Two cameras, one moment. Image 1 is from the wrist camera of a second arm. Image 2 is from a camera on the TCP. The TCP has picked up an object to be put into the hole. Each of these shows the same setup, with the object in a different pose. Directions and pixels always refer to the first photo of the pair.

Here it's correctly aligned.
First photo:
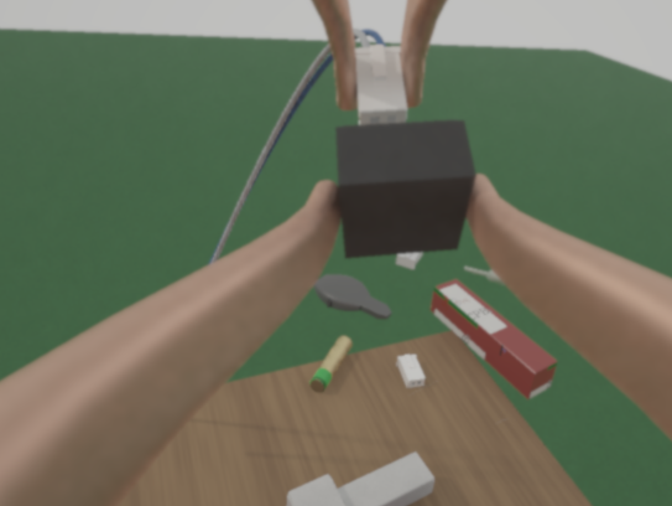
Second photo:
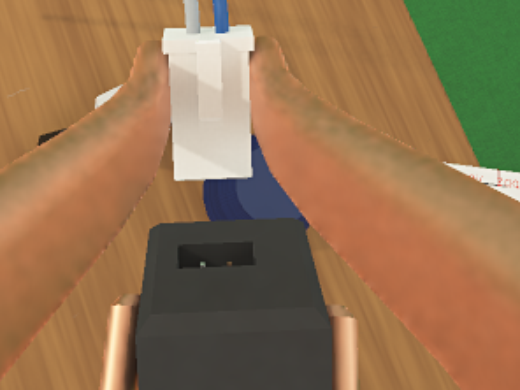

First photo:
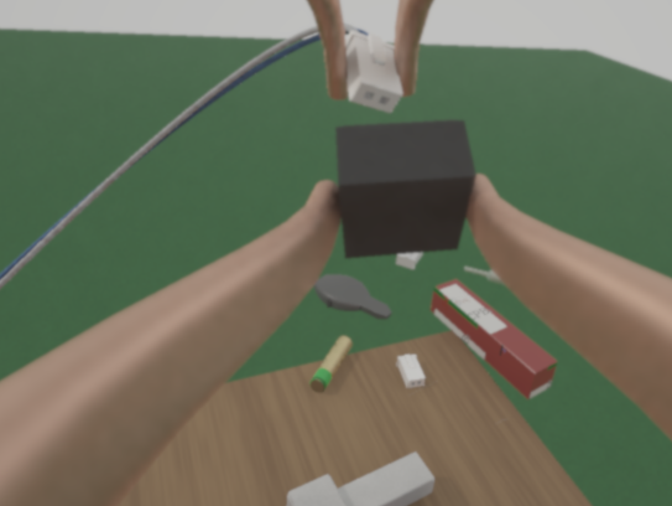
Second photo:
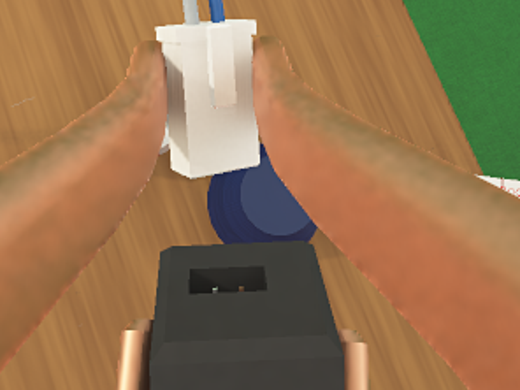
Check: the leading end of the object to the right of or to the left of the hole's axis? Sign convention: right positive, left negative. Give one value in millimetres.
-1.1
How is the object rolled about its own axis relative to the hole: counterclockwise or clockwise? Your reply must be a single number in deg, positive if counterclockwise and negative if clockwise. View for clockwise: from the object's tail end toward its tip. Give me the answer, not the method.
26
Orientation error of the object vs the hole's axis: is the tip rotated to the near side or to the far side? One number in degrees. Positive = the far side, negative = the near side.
-9
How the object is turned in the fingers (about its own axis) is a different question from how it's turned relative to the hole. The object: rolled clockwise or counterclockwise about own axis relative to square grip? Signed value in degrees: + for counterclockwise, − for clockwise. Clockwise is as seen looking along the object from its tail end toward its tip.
26
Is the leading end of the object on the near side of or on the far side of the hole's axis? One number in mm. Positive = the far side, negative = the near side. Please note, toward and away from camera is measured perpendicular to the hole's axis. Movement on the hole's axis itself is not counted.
-1.8
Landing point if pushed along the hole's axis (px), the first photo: [383, 161]
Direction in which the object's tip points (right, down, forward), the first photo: [0.16, 0.70, -0.69]

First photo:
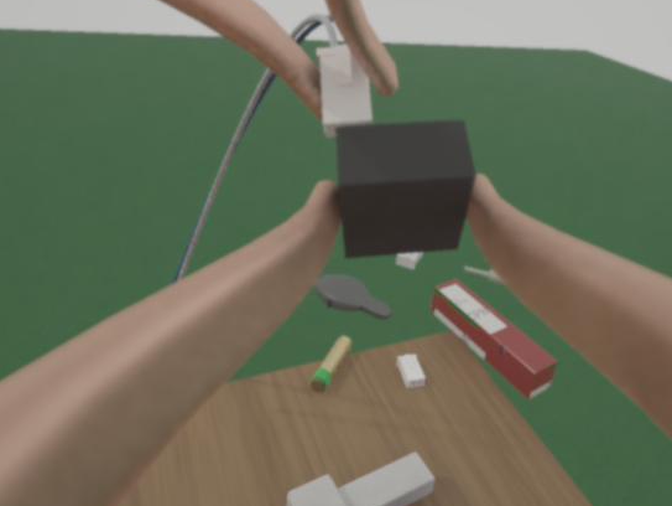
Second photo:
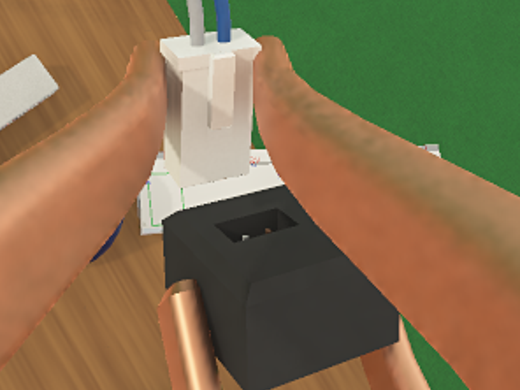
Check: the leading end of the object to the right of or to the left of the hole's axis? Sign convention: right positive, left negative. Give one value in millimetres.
-8.5
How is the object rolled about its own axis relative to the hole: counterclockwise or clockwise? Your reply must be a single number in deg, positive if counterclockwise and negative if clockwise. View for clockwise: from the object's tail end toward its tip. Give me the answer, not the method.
-2
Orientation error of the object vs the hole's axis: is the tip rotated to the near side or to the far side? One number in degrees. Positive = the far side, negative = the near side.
10
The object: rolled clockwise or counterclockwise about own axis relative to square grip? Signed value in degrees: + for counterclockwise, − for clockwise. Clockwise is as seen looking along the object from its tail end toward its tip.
23
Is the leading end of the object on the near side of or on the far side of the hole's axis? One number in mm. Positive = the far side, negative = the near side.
-0.6
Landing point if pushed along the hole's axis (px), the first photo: [350, 167]
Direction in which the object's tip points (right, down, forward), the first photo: [0.11, 0.90, -0.43]

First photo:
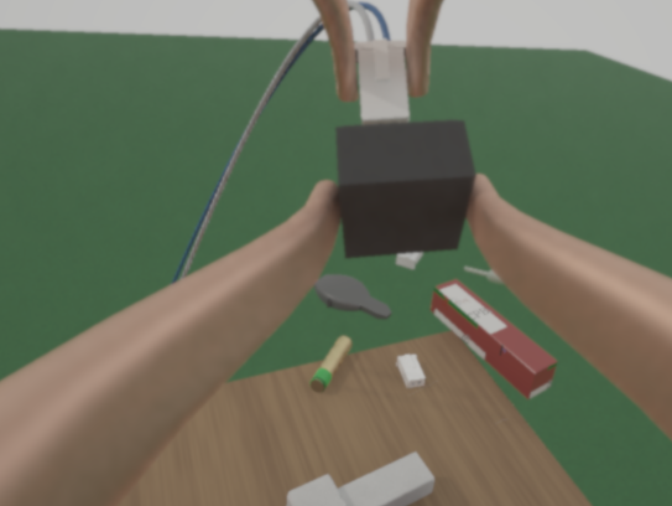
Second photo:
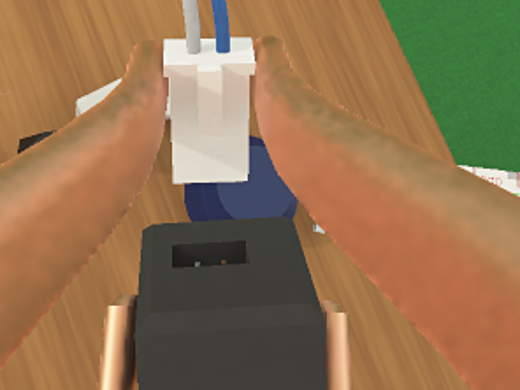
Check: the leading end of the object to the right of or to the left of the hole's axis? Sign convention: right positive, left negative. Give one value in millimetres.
0.4
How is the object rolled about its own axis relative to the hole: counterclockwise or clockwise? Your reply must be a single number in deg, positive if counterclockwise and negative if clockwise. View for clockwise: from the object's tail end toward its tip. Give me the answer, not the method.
-1
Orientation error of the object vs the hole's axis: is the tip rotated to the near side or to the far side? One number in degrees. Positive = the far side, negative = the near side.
15
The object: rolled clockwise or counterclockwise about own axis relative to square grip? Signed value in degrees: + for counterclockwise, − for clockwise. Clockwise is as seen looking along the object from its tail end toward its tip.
1
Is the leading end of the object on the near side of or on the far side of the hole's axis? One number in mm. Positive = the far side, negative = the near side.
1.6
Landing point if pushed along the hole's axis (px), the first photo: [390, 169]
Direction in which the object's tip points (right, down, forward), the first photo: [0.08, 0.94, -0.34]

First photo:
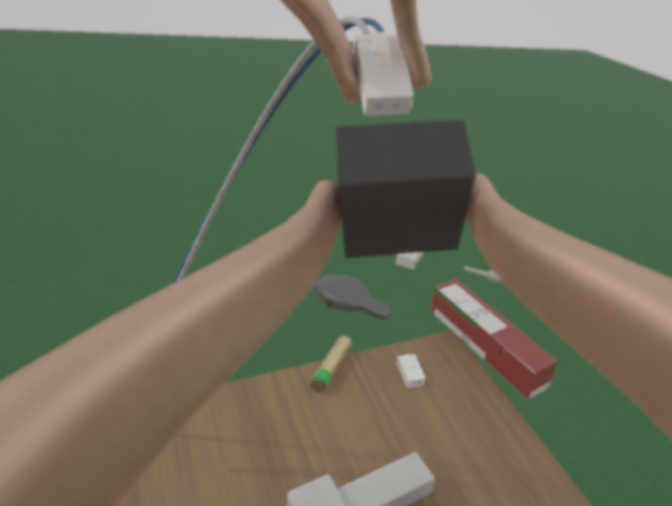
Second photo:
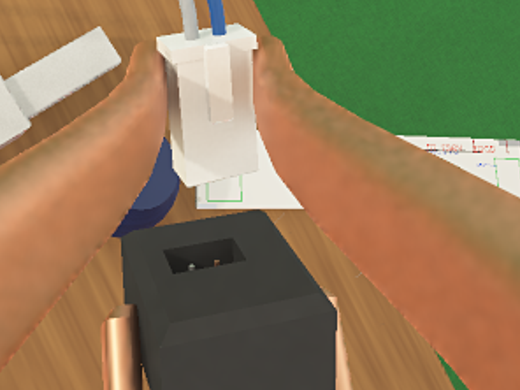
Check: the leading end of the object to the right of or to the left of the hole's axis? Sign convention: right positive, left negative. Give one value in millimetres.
1.7
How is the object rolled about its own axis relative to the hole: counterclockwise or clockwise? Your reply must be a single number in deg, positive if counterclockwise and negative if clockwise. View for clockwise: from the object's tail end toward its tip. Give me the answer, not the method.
4
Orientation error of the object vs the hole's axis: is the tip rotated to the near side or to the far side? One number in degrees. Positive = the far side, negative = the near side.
0
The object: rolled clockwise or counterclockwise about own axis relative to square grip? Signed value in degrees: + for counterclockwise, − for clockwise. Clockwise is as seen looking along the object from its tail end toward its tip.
19
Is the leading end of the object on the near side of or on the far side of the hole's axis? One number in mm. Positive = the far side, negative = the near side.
-2.6
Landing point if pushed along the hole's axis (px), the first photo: [395, 158]
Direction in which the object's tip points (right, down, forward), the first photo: [0.16, 0.80, -0.57]

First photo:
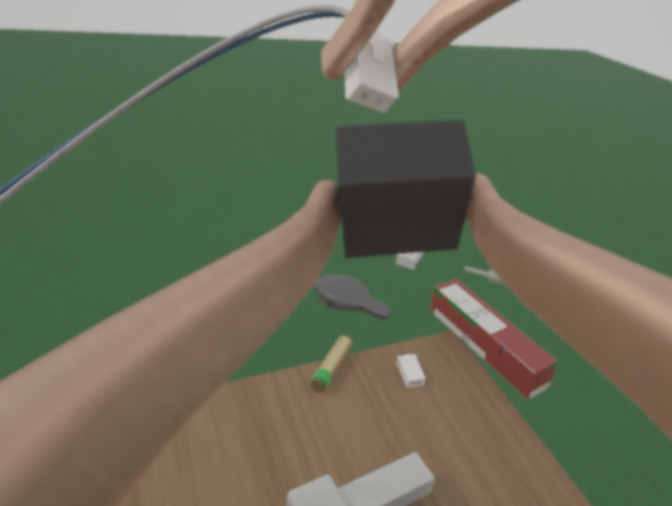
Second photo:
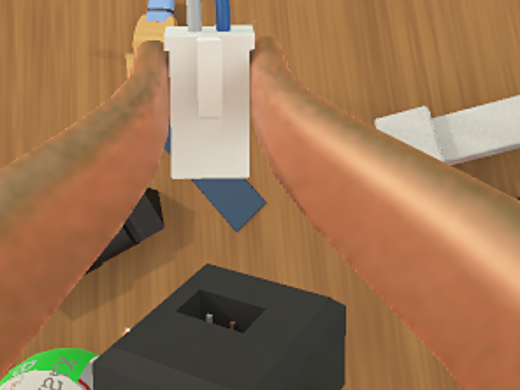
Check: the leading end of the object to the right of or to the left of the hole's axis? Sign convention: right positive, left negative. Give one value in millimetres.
-2.1
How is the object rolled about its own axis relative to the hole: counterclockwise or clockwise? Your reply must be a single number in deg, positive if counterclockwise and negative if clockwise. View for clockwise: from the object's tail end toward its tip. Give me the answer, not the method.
32
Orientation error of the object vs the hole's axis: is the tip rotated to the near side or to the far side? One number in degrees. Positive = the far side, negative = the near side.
-1
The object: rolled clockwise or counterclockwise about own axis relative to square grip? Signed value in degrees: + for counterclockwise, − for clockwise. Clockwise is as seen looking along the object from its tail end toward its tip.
0
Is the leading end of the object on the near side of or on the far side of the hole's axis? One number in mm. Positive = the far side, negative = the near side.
1.1
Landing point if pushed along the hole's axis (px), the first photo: [379, 169]
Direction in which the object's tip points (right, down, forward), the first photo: [0.11, 0.80, -0.60]
